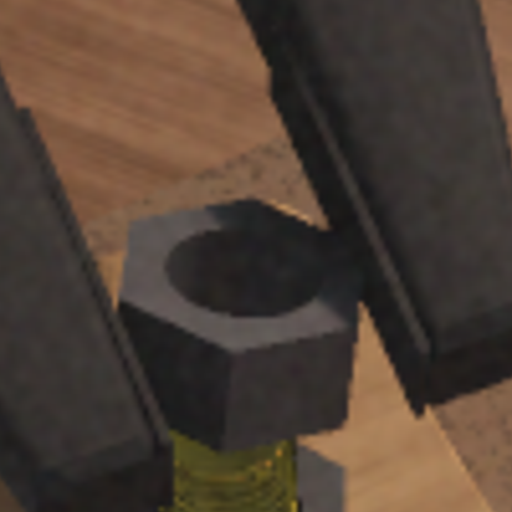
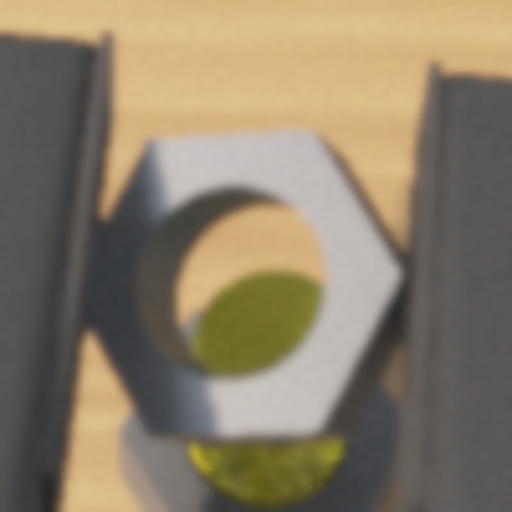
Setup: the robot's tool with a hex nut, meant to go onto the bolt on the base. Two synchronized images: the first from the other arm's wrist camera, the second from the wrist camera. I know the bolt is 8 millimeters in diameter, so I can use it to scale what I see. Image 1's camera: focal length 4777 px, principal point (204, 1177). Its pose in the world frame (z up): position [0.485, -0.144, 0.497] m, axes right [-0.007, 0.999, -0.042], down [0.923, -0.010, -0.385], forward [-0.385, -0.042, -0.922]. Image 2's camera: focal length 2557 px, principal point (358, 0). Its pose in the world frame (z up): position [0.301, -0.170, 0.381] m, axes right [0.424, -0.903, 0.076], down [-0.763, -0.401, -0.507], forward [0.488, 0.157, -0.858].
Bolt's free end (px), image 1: (222, 416)
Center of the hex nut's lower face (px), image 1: (231, 378)
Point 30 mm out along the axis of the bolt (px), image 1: (198, 92)
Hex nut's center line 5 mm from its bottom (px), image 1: (240, 301)
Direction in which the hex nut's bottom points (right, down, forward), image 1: [-0.09, 0.71, 0.70]
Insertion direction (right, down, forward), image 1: [0.04, 0.39, 0.92]
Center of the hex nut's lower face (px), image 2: (268, 299)
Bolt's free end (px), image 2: (277, 342)
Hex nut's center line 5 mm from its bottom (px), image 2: (241, 286)
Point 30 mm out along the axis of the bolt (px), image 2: (316, 19)
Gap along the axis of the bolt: 4.0 mm
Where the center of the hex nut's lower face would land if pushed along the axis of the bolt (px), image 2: (264, 334)
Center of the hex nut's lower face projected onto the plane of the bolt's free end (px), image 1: (234, 417)
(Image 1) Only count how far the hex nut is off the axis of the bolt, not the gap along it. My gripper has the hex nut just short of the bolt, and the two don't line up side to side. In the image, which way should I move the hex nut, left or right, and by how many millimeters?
Left, 0.7 mm
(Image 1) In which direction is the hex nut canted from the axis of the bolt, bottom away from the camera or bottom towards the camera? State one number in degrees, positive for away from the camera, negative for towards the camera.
-22.5
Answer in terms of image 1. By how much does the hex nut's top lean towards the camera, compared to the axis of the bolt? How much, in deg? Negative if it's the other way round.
-22.5
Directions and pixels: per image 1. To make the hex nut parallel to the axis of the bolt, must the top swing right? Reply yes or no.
No
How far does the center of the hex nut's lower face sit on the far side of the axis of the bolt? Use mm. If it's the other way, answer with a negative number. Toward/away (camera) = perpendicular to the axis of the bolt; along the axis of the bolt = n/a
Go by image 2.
0.3
